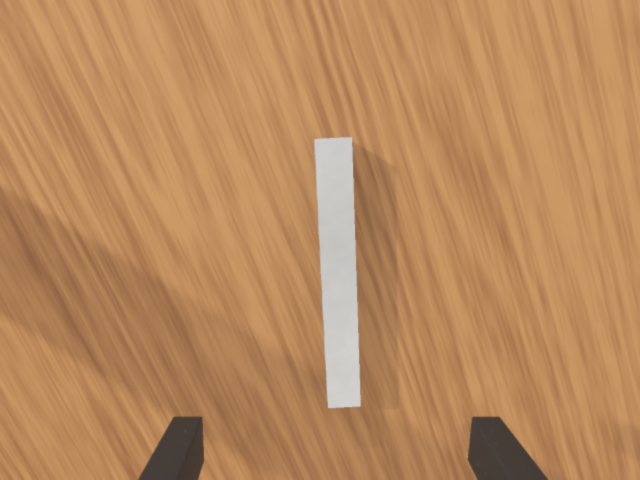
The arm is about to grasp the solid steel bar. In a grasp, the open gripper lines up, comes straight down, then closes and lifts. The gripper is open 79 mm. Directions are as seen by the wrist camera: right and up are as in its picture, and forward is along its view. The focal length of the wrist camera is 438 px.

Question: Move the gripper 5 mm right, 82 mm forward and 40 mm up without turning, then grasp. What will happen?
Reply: The fingers miss it, and close on air.
